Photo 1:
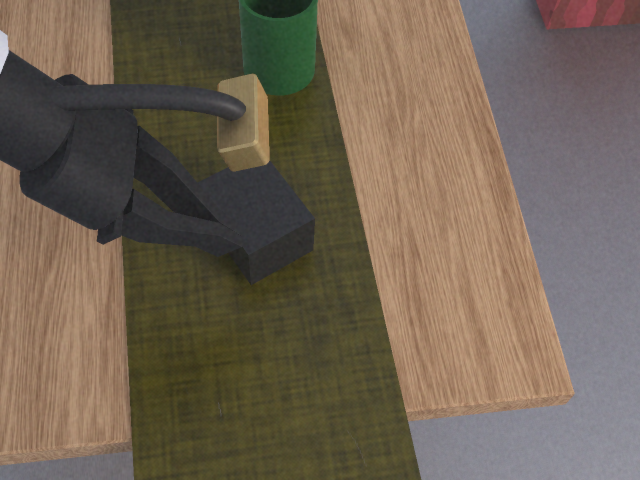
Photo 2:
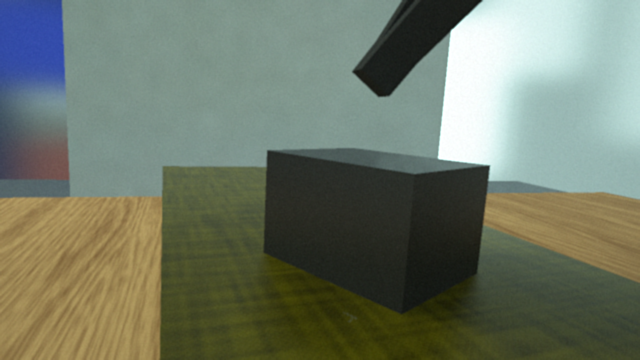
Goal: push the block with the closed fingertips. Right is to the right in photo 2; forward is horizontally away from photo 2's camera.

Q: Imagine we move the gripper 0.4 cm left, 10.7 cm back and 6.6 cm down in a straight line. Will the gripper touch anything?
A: Yes.
